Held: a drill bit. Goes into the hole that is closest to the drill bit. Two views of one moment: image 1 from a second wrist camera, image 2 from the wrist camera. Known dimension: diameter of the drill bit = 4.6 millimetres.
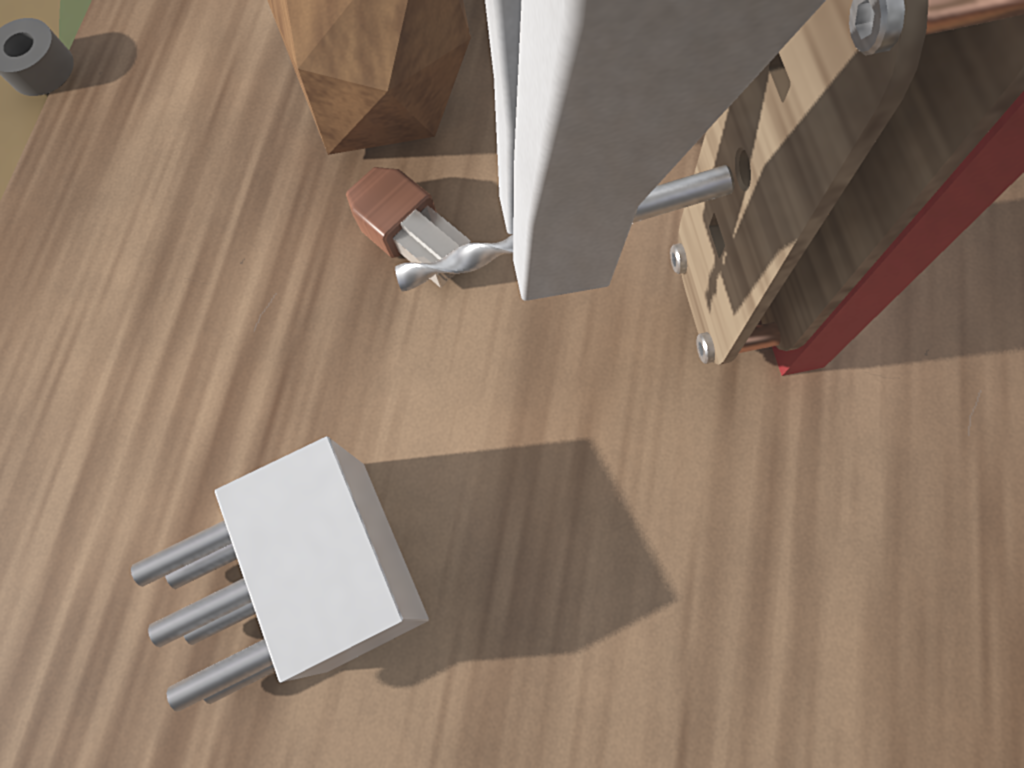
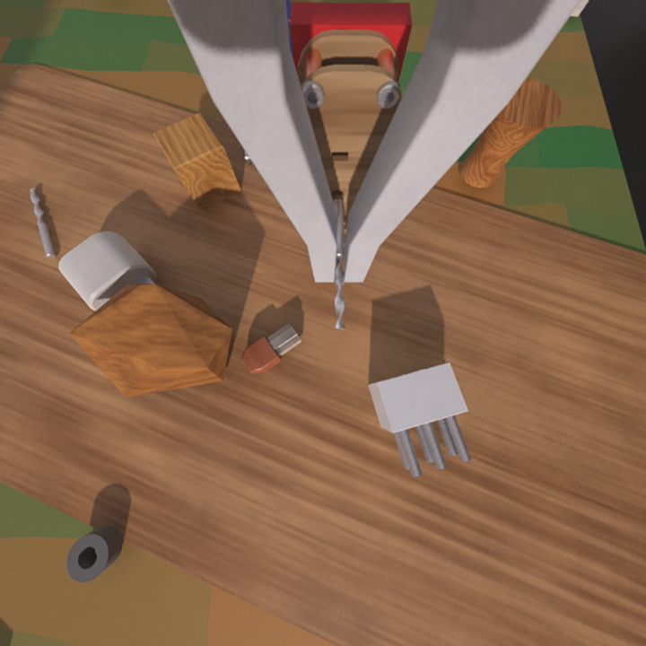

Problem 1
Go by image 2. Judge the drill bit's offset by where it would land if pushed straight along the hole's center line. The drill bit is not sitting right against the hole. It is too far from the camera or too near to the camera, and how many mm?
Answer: Too far from the camera, by 1.0 mm.

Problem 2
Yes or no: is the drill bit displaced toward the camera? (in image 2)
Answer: No

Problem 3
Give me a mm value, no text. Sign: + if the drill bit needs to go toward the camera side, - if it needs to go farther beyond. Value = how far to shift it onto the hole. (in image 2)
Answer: 1.0

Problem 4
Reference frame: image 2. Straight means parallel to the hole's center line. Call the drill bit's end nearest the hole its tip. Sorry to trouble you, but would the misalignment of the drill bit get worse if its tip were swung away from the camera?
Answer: No
